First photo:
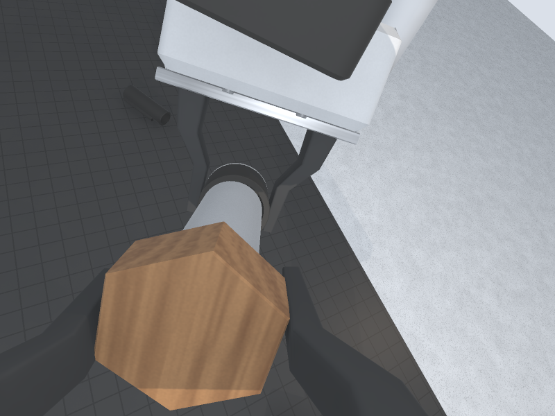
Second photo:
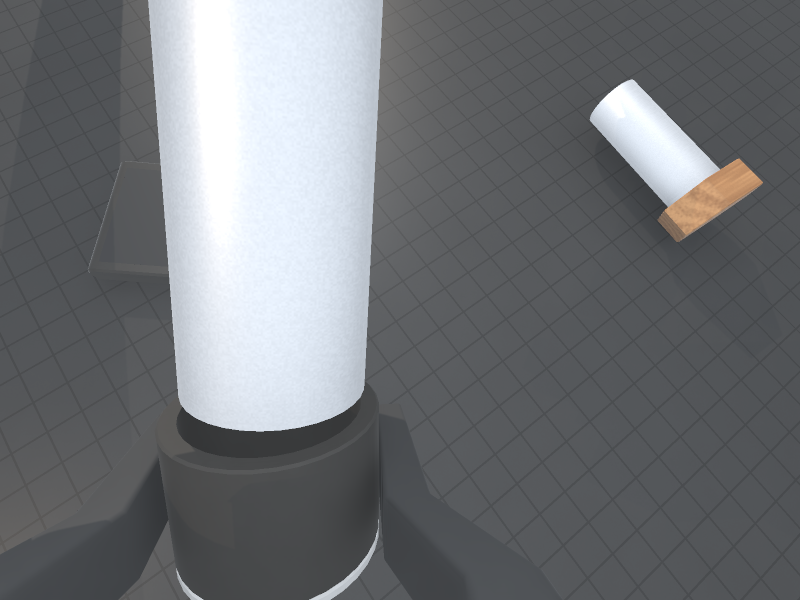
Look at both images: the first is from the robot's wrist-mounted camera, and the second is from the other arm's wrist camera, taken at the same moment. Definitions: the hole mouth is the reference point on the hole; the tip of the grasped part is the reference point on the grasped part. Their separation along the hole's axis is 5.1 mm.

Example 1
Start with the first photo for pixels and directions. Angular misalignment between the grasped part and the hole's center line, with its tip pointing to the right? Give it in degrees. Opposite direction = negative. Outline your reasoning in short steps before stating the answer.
Tip at (231, 210)
50 mm back along its center line: (215, 260)
If it were straight, that would be at (222, 262)
The difference has a component of 7.6 px to the left
At about 2.91 px/mm, that's 7.6 / 2.91 = 2.6 mm
Its back end leans asin(2.6 / 50) = 3° that way, so its tip points to the right
=> 3
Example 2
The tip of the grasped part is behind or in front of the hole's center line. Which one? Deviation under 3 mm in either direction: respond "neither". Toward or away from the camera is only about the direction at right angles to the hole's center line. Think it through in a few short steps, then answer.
The first photo: tip at (231, 210), hole at (233, 210)
The second photo: tip at (276, 382), hole at (273, 404)
Let g be the gap along the axis, d the offset away from the first photo's camera, and s the offset to the right in the first photo
s ≈ -0.9 mm
In the first photo it looks 0.1 mm out along the axis: 0.37 g + 0.93 d + 0.01 s = 0.1
In the second photo it looks 3.6 mm out along the axis: 0.88 g + 0.47 d + 0.04 s = 3.6
Solving: g = 5.2 mm, d = -1.9 mm
=> neither
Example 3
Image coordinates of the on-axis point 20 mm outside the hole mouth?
(231, 226)
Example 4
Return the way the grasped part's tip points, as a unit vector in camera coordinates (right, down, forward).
[-0.02, -0.34, 0.94]
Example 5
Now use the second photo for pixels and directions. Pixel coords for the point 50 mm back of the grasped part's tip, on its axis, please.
(272, 53)
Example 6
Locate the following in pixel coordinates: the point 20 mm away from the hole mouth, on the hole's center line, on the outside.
(265, 294)
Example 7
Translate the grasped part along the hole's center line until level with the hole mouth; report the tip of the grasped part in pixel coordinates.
(278, 409)
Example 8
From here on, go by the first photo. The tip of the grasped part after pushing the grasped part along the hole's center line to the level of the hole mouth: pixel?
(232, 206)
